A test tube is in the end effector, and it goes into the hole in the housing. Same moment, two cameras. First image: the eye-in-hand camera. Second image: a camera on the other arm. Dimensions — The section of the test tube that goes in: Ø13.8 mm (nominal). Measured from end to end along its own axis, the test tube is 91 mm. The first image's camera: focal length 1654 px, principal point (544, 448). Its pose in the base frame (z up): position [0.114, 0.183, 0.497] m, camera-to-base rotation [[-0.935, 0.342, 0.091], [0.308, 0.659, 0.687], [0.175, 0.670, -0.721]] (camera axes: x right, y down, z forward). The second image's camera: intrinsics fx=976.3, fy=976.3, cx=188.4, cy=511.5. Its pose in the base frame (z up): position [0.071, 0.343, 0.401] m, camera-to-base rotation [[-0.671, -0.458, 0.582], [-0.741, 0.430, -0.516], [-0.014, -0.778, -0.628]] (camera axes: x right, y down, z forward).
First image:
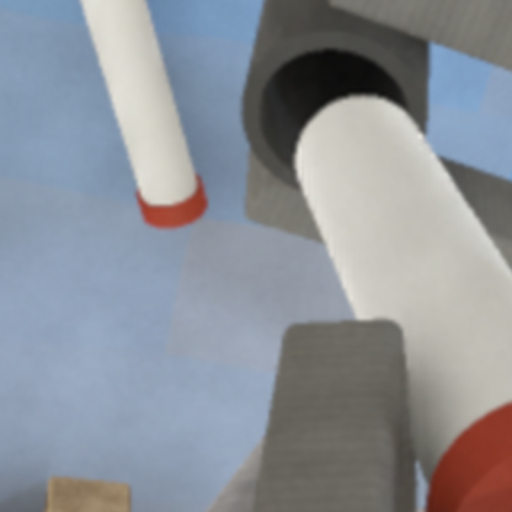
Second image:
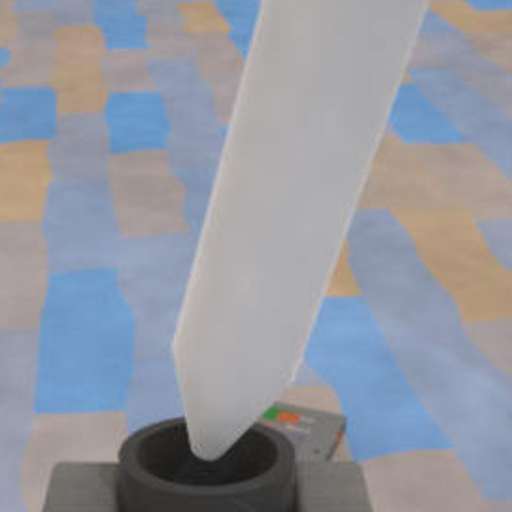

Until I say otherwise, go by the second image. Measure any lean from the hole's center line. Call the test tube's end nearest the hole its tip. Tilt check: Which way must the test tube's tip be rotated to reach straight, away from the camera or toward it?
The tip must be rotated 8° toward the camera.

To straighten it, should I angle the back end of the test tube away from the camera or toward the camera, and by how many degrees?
Away from the camera, 8 degrees

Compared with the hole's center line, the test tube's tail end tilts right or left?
Right

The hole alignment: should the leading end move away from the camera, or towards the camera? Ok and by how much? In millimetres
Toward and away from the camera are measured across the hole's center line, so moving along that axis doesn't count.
1 mm away
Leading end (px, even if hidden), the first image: (342, 124)
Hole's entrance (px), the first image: (334, 118)
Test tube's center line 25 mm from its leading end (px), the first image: (382, 201)
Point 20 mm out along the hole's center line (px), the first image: (322, 210)
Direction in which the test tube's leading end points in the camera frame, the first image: [-0.27, -0.47, 0.84]
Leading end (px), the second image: (205, 451)
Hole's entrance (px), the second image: (206, 452)
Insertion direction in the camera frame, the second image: [0.01, 0.86, 0.50]
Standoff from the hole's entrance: 1 mm
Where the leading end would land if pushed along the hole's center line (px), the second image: (205, 455)
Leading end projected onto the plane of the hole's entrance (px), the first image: (342, 122)

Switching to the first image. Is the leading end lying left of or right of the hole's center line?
Right

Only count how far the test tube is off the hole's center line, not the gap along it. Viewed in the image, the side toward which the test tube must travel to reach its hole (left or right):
Left
